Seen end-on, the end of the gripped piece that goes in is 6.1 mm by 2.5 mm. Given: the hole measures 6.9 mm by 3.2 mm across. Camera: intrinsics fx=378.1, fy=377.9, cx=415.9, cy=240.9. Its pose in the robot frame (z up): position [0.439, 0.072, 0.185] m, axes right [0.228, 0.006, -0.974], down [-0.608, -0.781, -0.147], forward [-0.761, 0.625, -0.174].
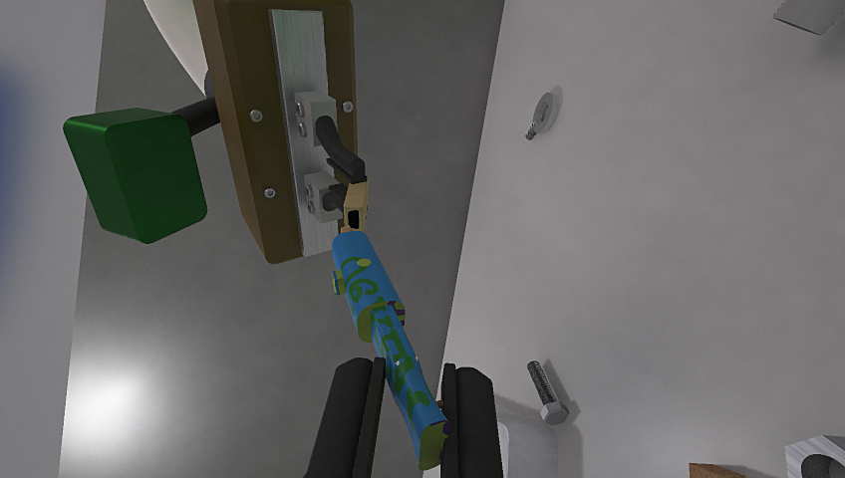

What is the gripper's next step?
Tilt the gripped piece's rear end 17 deg left and 7 deg farther from the camera, pivoting on its tip. Move the gripped piece 1.3 mm right and 6.1 mm farther from the camera. Then slide it straight in.

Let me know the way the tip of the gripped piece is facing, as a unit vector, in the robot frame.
[-0.40, 0.88, 0.27]

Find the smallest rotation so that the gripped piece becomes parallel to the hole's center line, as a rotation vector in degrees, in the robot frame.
[-16, -5, -6]

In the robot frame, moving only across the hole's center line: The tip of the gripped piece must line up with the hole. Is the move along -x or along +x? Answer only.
-x

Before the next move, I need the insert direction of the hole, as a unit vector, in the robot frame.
[-0.31, 0.95, -0.03]

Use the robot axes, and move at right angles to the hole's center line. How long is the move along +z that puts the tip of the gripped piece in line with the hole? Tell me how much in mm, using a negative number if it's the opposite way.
-1.0

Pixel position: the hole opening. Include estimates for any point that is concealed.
(353, 219)

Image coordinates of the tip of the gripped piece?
(345, 235)

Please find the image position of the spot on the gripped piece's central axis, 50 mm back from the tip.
(406, 380)

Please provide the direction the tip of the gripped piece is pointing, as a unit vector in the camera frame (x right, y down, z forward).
[-0.35, -0.48, 0.80]

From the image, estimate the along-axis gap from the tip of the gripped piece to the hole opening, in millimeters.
19.1 mm

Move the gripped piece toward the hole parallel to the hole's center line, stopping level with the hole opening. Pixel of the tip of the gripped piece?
(352, 202)

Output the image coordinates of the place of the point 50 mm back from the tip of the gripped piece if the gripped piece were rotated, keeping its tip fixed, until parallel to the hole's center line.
(307, 405)
